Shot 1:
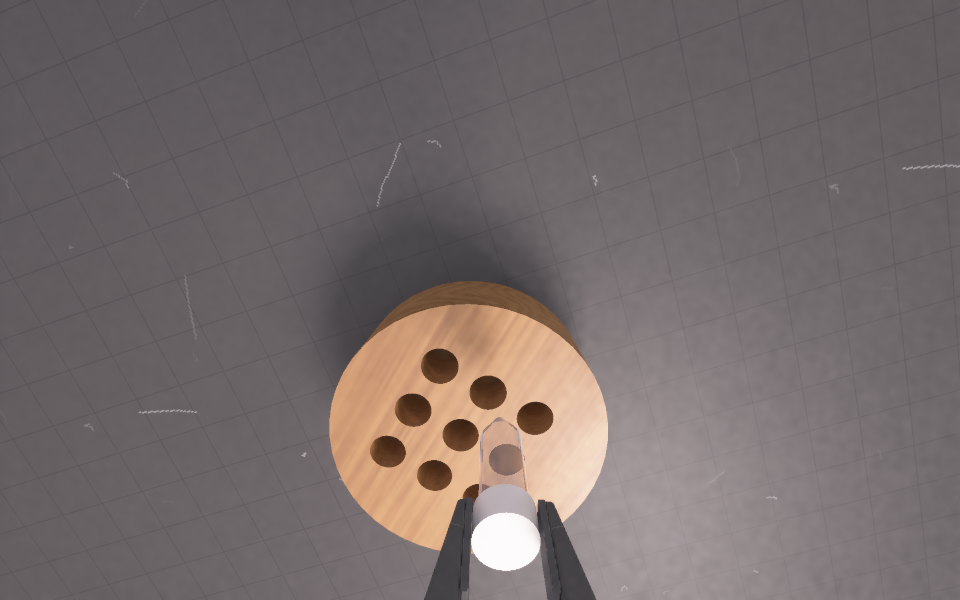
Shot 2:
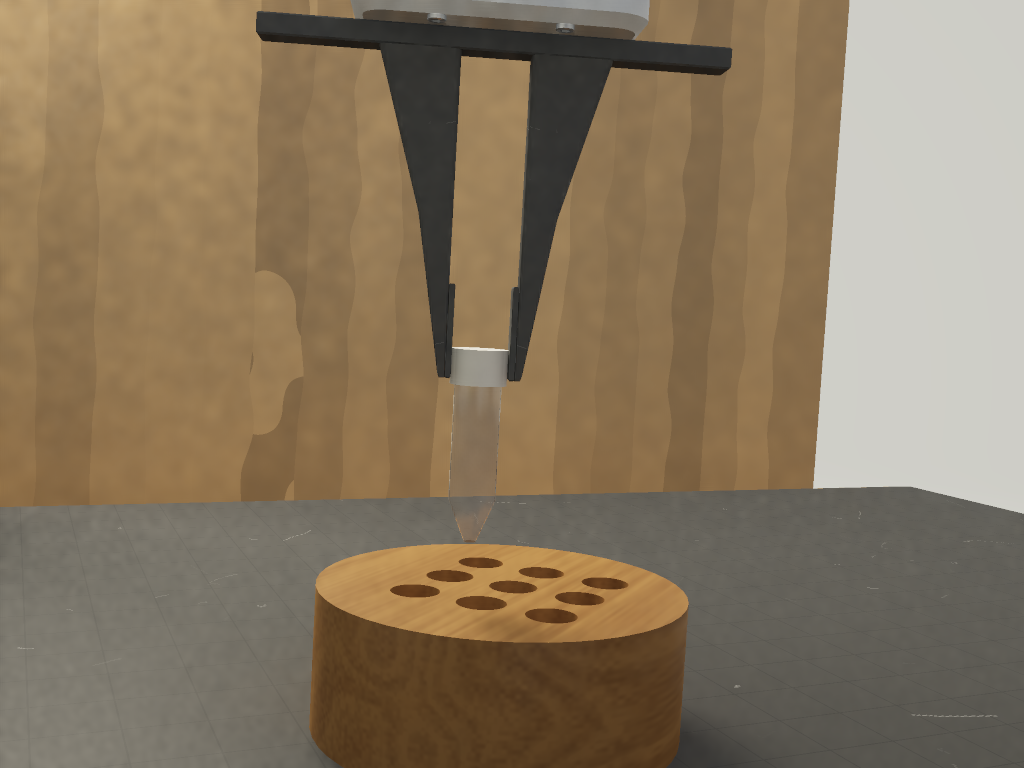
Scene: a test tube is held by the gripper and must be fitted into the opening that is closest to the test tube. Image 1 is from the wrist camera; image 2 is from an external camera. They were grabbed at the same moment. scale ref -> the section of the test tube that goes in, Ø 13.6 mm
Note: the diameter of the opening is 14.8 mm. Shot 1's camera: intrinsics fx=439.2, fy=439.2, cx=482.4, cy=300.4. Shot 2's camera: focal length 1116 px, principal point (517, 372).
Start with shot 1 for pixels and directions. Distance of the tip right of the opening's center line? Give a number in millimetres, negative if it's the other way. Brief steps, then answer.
Tip at (499, 421), opening at (488, 392)
Gap along the axis ≈ 17.2 mm
Pushed straight in, it lands at (498, 398)
Its miss has a component of 10.4 px right
Scale that way ≈ 2.54 px/mm
Offset = 10.4 / 2.54 = 4.1 mm
=> 4.1
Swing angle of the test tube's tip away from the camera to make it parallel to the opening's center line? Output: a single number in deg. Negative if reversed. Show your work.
Tip at (499, 421)
50 mm back along its center line: (505, 524)
If it were straight, that would be at (505, 524)
The difference has a component of 0.0 px away from the camera
At about 3.42 px/mm, that's 0.0 / 3.42 = 0.0 mm
Its rear end leans asin(0.0 / 50) = 0° that way
=> 0
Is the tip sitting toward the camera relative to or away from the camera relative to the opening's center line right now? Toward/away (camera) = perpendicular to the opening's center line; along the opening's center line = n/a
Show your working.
Shot 1: tip at (499, 421), opening at (488, 392)
Shot 2: tip at (469, 541), opening at (481, 602)
Let g be the gap along the axis, d the offset away from shot 1's camera, and s the offset to the right in shot 1
s ≈ 4.1 mm
In shot 1 it looks 9.9 mm out along the axis: 0.44 g + 0.9 d - 0.02 s = 9.9
In shot 2 it looks 17.1 mm out along the axis: 0.96 g + 0.26 d - 0.03 s = 17.1
Solving: g = 17.2 mm, d = 2.7 mm
=> Away
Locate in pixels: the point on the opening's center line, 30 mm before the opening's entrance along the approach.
(488, 433)
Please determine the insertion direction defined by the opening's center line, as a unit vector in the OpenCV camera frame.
[0.01, -0.25, 0.97]
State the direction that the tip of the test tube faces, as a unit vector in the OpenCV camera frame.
[0.01, -0.25, 0.97]
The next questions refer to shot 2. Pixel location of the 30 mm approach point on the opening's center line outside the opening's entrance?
(487, 499)
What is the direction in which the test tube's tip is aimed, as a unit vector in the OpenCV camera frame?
[-0.06, 1.00, 0.07]
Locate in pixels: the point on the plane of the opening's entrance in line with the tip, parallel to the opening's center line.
(466, 600)
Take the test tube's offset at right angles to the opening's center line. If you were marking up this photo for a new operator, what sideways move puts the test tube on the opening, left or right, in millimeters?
Right, 4.4 mm
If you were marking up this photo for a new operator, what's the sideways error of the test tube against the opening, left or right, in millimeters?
Left, 4.4 mm
